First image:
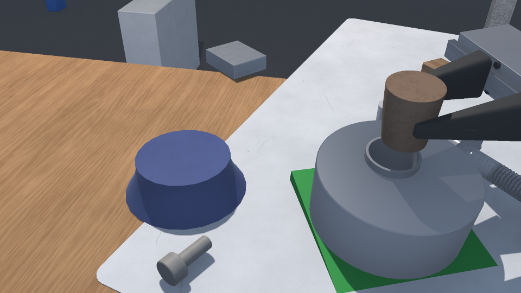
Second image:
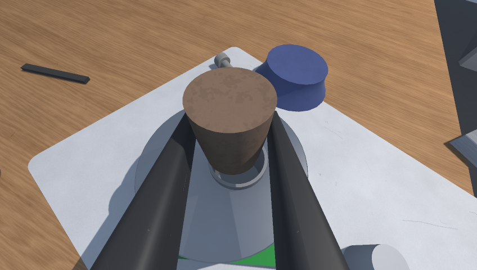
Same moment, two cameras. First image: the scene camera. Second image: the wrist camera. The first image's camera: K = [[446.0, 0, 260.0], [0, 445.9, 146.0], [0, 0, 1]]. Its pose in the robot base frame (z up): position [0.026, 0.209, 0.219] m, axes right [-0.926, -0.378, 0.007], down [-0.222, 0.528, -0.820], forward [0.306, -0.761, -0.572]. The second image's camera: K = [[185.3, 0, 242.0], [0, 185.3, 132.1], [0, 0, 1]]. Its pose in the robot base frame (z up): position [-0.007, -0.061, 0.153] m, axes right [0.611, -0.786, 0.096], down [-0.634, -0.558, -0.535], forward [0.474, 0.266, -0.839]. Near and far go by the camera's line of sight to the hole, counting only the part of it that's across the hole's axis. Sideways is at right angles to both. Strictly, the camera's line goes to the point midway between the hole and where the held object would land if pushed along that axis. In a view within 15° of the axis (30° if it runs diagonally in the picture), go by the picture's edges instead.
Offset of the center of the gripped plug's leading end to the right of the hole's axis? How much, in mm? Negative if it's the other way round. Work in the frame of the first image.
3.2
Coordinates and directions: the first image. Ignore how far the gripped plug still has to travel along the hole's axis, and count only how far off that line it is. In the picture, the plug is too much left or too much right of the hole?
Too much right
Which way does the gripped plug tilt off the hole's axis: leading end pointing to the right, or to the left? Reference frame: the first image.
Right
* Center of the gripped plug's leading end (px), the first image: (403, 138)
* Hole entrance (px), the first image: (393, 153)
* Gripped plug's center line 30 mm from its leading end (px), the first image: (412, 97)
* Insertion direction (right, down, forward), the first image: [-0.03, 0.76, 0.65]
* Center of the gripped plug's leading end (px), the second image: (232, 150)
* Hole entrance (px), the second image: (237, 157)
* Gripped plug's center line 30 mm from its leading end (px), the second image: (231, 110)
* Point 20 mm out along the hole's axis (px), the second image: (236, 140)
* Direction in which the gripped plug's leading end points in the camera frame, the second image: [-0.02, 0.59, 0.81]
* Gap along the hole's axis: 13.7 mm
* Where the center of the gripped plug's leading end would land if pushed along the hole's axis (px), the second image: (233, 161)
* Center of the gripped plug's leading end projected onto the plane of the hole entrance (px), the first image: (398, 155)
